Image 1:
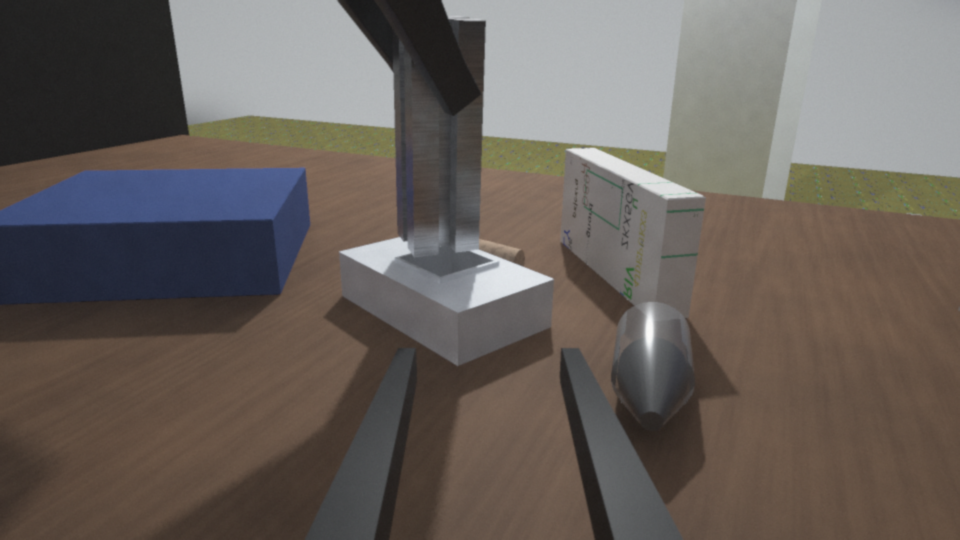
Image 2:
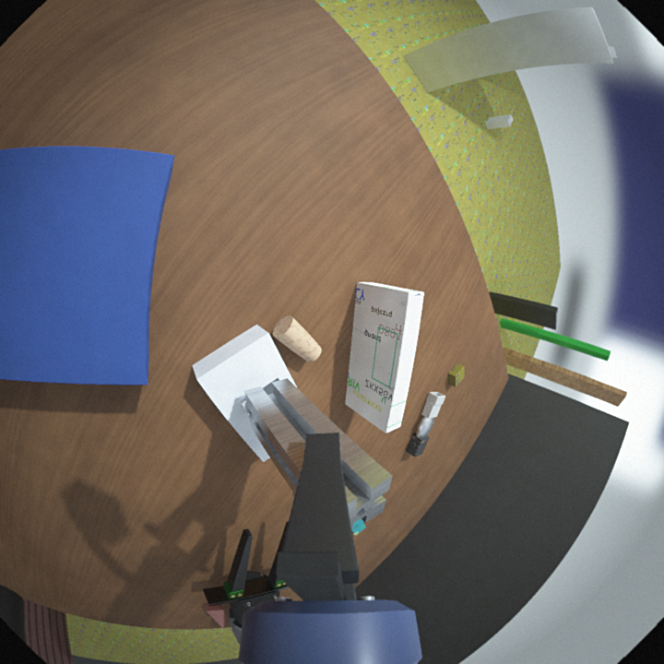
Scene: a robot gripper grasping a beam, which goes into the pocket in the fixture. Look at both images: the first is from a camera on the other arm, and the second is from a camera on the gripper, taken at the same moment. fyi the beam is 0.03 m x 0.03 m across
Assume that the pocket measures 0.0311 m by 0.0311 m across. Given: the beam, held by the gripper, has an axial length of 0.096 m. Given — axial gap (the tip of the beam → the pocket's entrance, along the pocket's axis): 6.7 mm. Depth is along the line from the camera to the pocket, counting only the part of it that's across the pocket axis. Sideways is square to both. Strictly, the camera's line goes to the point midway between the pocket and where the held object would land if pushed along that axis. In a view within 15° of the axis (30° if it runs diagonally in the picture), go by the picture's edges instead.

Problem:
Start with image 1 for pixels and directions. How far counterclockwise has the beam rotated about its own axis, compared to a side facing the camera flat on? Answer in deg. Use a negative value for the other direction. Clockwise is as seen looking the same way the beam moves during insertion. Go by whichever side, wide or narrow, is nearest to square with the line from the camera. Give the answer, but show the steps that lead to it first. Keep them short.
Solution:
Across its tip, its midline runs from (405, 244) to (467, 238)
Square to the camera, that would run from (404, 241) to (469, 241)
So it's rolled about 17° counterclockwise
Answer: 17
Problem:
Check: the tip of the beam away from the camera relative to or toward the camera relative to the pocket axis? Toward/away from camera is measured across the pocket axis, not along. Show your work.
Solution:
Image 1: tip at (437, 241), pocket at (446, 259)
Image 2: tip at (268, 403), pocket at (269, 405)
Let g be the gap along the axis, d the offset away from image 1's camera, and s the offset to the right in image 1
s ≈ -4.3 mm
In image 1 it looks 8.3 mm out along the axis: 0.94 g + 0.35 d = 8.3
In image 2 it looks -1.7 mm out along the axis: 0.61 g - 0.58 d + 0.54 s = -1.7
Solving: g = 6.6 mm, d = 5.9 mm
Answer: away
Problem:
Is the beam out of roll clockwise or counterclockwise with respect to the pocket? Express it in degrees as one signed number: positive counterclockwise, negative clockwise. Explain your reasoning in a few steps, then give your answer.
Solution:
Across its tip, its midline runs from (405, 244) to (467, 238)
Matched to the pocket, that would run from (410, 248) to (462, 234)
So it's rolled about 20° clockwise
Answer: -20
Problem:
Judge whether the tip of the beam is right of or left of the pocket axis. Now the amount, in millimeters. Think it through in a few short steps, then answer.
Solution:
Tip at (437, 241), pocket at (446, 259)
Gap along the axis ≈ 6.7 mm
Pushed straight in, it lands at (437, 254)
Its miss has a component of 9.3 px left
Scale that way ≈ 2.17 px/mm
Offset = 9.3 / 2.17 = 4.3 mm
Answer: left, 4.3 mm
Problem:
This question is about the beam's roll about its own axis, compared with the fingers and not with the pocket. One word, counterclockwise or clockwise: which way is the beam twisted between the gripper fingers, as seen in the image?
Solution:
clockwise
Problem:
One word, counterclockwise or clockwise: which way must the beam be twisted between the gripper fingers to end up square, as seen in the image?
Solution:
counterclockwise
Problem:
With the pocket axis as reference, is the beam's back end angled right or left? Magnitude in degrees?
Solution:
right, 1 deg
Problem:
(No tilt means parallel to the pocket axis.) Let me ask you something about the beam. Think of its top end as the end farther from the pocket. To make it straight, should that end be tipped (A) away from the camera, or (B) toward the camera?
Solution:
A
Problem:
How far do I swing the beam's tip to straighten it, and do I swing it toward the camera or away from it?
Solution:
3°, toward the camera
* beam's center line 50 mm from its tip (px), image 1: (437, 133)
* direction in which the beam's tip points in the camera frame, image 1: [-0.03, 0.91, 0.41]
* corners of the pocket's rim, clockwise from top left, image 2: (240, 403), (278, 377), (295, 407), (261, 432)
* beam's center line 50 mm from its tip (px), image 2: (306, 450)
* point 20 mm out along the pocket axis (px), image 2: (281, 420)
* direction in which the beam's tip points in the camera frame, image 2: [-0.56, -0.31, 0.77]
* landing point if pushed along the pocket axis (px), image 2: (264, 398)
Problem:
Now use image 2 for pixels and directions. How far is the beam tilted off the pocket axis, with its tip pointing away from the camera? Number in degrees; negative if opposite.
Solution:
-3
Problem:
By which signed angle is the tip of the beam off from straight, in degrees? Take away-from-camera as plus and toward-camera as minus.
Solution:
-3°
